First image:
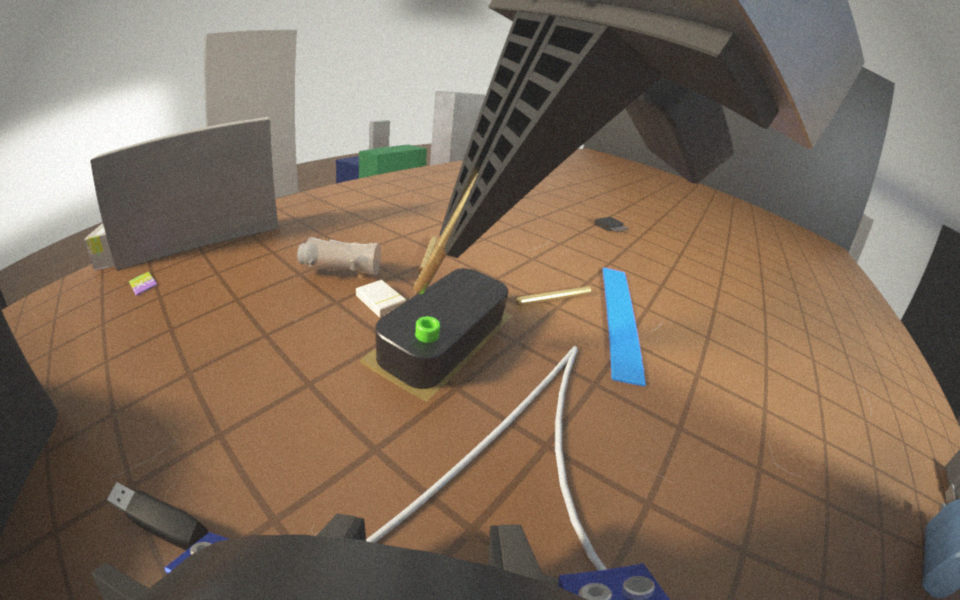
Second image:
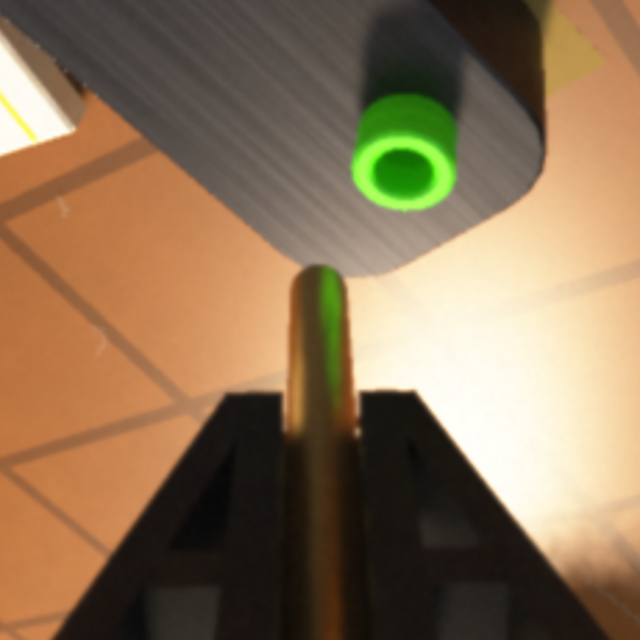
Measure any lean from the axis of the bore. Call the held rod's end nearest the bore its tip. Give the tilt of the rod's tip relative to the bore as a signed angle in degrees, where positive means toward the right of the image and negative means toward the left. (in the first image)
-19°
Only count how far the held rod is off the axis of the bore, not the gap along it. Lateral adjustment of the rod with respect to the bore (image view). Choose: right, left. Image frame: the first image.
Right
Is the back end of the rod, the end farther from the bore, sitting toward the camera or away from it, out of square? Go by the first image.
Toward the camera
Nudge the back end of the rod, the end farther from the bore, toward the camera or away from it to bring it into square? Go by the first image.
Away from it
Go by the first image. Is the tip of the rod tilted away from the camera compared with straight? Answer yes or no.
yes
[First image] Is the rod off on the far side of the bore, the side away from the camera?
Yes
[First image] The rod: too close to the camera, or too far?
Too far
